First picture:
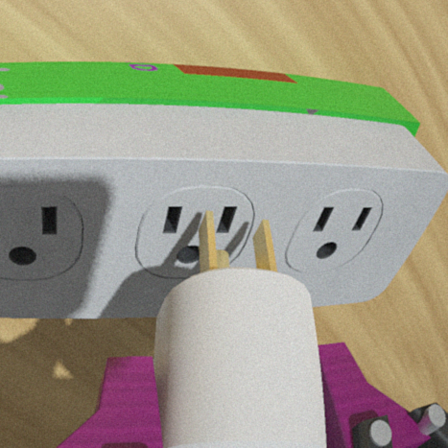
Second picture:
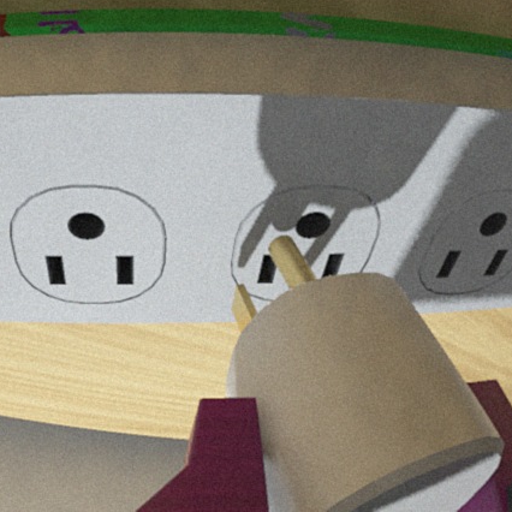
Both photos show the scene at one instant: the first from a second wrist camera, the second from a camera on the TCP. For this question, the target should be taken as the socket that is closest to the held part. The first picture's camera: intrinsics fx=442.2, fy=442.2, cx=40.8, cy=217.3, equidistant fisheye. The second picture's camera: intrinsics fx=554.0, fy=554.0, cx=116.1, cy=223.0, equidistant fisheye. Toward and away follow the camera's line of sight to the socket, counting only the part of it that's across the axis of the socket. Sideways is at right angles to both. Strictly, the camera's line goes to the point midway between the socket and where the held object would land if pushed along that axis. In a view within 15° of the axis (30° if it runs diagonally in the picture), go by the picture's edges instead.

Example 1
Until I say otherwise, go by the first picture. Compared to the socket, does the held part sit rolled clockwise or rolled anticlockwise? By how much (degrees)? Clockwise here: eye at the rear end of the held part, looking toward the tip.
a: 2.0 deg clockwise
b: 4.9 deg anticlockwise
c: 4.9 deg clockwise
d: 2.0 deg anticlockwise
a

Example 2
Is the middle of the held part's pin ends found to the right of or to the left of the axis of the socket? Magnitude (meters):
right, 0.0066 m

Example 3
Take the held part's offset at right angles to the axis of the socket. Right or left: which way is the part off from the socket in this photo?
It's off to the right.

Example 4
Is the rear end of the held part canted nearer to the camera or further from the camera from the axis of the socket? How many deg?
further, 1.2 deg

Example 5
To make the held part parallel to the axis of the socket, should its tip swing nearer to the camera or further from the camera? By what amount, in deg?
further, 1.2 deg

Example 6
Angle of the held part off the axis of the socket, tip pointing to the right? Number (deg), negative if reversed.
11.7

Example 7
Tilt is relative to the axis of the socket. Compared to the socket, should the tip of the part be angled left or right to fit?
Left.
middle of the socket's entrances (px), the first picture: (195, 236)
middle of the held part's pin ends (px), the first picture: (226, 238)
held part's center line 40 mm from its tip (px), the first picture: (233, 416)
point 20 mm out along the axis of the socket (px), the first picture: (215, 308)
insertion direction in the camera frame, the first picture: [0.03, -0.67, 0.74]
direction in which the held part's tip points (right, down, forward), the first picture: [0.19, -0.74, 0.64]
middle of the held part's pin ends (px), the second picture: (274, 270)
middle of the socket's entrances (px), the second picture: (306, 249)
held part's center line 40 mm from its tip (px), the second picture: (371, 461)
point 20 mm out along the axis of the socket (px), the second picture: (331, 339)
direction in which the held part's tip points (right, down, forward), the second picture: [-0.14, -0.58, 0.80]
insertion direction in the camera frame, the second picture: [0.03, -0.67, 0.74]
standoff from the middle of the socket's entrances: 0.0029 m
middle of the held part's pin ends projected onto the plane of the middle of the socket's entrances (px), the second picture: (271, 258)
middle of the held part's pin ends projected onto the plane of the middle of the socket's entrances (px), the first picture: (222, 229)
